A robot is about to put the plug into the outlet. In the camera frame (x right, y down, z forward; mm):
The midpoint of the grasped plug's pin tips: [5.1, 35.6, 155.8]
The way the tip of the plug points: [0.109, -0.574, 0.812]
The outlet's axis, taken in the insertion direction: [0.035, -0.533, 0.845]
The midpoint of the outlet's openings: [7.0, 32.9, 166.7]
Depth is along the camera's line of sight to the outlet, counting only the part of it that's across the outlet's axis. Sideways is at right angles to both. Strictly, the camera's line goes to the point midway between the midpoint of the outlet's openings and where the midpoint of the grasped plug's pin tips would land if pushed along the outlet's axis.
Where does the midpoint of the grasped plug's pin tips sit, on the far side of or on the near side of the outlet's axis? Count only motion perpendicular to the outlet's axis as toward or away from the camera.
Near side
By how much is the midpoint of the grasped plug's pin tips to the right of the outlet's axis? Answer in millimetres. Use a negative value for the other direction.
-1
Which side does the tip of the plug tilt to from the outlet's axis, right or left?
Right
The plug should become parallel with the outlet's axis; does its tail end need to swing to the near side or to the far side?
Near side
